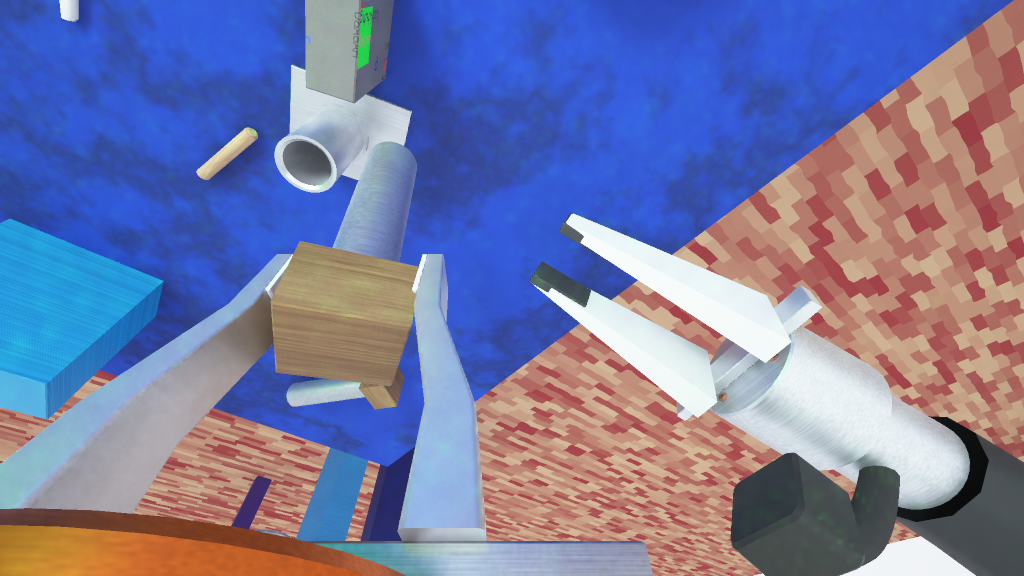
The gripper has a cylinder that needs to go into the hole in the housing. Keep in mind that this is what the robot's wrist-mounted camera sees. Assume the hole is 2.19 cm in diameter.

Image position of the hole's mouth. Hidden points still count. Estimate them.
(306, 165)
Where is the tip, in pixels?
(393, 162)
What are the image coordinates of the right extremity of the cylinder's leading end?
(412, 161)
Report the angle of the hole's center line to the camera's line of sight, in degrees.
34.2
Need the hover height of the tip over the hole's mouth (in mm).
7.7
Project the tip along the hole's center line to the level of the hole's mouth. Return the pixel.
(397, 155)
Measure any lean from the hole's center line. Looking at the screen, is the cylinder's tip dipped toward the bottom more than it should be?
No
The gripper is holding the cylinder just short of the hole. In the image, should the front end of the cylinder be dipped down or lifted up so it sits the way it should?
down
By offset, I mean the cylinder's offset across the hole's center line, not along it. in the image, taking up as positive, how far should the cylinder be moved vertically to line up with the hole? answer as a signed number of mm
-4.6 mm
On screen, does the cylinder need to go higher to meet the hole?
No
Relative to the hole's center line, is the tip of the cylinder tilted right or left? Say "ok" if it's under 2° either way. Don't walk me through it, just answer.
left
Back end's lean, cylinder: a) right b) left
a
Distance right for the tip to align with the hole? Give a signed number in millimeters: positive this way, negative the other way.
-43.7
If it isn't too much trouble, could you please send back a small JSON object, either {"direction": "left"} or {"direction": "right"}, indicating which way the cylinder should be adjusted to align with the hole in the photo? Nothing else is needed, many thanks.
{"direction": "left"}
